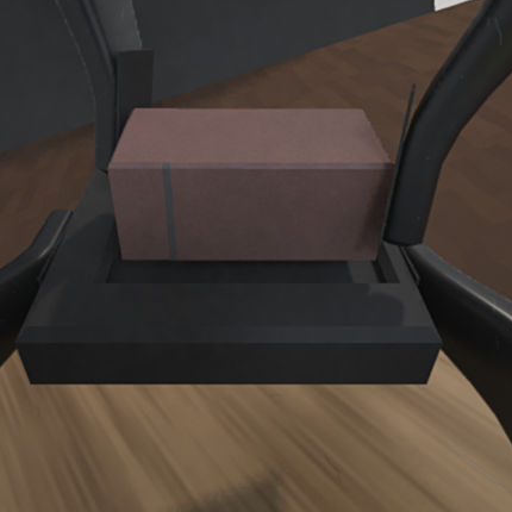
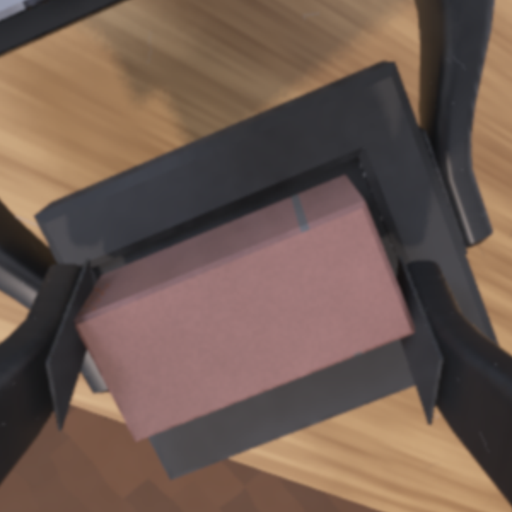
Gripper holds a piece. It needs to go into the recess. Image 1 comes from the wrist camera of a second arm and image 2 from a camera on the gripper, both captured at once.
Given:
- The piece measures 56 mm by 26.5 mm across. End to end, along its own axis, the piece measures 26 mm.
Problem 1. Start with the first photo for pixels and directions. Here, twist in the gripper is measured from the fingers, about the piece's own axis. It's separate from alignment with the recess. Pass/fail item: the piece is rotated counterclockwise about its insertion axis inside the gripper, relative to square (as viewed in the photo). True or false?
True
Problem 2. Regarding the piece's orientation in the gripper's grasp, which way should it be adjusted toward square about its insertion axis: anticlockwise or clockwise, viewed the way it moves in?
Clockwise
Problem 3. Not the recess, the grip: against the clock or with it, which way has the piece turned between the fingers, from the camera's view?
against
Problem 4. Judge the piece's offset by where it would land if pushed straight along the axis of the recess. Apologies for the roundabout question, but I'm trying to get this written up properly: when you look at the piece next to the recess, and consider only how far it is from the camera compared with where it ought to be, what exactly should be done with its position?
Move it farther from the camera
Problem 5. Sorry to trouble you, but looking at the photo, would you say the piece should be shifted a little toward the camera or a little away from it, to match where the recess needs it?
away
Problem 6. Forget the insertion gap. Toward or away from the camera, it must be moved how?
Away from the camera
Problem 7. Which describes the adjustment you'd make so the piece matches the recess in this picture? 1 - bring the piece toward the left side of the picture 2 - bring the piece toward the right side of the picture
1
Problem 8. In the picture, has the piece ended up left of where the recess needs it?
No
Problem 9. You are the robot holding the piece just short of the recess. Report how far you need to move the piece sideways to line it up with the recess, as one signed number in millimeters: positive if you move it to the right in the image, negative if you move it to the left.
-1 mm
